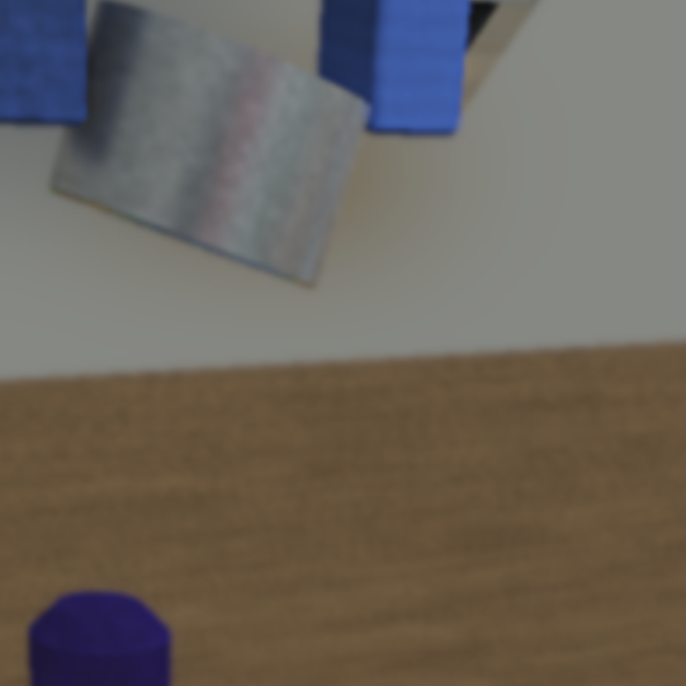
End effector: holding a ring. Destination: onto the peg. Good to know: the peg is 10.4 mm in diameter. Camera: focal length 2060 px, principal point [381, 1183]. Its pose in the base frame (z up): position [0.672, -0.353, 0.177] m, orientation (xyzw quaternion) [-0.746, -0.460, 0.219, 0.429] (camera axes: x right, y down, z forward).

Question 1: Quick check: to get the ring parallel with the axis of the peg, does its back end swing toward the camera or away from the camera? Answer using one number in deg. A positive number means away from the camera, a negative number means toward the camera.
-8
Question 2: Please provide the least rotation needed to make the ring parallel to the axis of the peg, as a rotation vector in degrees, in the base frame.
[18, 1, 0]
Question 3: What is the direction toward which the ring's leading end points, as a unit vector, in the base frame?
[0.02, -0.31, -0.95]
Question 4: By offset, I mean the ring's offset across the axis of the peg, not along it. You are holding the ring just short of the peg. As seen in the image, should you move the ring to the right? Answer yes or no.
No
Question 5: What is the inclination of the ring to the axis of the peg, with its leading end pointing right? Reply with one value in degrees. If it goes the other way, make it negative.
-16
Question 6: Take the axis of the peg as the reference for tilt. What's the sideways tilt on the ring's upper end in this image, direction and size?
Right, 16°
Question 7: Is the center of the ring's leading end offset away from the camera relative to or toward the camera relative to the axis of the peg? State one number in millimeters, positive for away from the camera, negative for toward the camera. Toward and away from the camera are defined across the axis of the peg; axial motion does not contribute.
6
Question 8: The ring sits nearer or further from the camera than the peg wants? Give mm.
Further, 6 mm.
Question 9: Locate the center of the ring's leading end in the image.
[183, 241]
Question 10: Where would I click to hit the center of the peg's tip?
[100, 603]
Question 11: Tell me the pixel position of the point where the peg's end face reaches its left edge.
[55, 602]
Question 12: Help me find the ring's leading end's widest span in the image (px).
287 px
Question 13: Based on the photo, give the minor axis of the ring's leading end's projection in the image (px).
4 px
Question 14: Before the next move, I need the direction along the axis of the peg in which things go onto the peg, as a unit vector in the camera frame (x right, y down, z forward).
[-0.07, 0.84, 0.54]
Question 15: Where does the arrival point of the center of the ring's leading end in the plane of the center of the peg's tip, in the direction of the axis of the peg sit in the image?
[177, 580]
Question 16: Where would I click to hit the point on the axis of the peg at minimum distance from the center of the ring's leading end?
[98, 251]
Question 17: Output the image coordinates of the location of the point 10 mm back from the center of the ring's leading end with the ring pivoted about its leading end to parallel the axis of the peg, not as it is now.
[185, 78]
